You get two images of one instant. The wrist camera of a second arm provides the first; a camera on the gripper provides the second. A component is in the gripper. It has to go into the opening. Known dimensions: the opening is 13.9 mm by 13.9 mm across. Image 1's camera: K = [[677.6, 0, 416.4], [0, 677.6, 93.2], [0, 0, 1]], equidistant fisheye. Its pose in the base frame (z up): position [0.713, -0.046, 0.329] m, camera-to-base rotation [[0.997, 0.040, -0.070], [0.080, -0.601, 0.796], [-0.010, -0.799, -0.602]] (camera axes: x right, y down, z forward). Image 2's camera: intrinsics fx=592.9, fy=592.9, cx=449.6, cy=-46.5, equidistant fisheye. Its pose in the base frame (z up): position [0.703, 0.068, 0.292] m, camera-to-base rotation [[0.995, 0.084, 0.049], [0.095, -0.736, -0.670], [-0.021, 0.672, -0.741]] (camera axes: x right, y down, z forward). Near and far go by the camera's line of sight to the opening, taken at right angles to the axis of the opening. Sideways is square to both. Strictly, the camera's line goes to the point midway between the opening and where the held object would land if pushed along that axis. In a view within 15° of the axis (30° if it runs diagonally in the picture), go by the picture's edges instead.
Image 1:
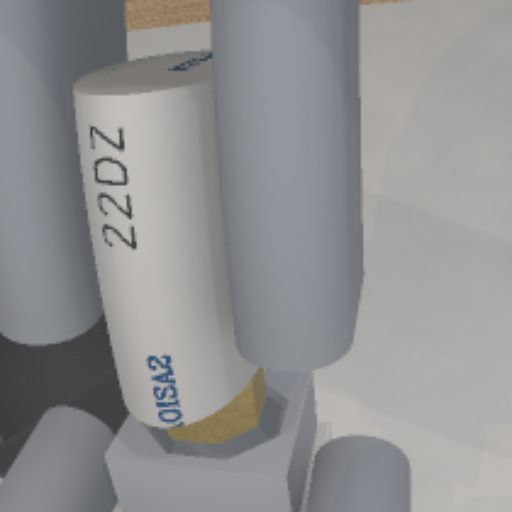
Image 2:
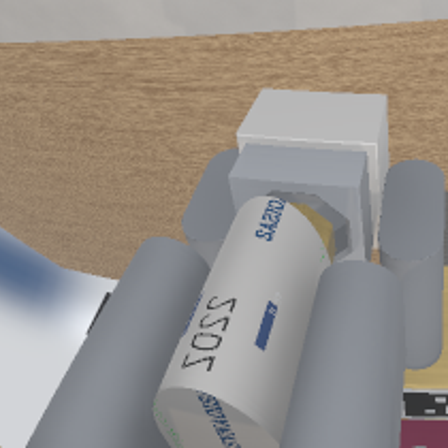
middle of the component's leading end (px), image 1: (209, 409)
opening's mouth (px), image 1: (215, 412)
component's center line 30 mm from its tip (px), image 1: (173, 144)
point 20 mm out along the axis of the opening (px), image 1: (191, 246)
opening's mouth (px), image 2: (299, 232)
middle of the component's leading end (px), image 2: (294, 231)
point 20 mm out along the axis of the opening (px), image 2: (267, 336)
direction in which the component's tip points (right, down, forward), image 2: [0.00, -0.27, 0.96]
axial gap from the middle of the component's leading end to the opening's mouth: 0.2 mm
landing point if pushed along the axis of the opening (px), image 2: (294, 231)
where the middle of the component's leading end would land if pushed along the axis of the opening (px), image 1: (209, 410)

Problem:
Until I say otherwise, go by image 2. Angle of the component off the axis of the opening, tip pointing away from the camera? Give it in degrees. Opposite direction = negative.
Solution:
0
